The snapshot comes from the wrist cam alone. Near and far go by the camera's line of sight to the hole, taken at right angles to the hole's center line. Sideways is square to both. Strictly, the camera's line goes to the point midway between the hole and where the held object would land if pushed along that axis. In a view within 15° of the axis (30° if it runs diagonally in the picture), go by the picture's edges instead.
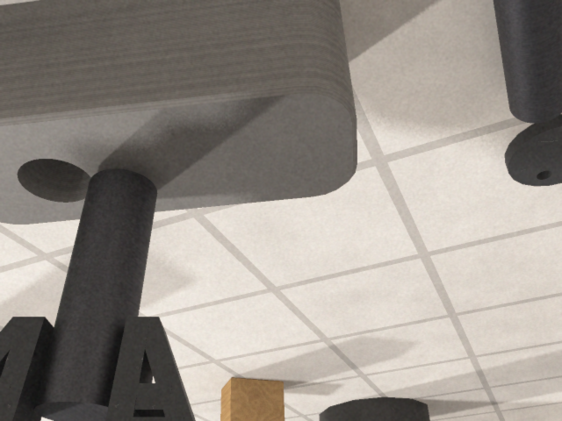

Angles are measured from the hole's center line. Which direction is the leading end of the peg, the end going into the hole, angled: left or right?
right
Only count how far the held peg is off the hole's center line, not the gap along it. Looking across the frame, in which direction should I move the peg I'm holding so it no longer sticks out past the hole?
To the left.
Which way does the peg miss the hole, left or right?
right
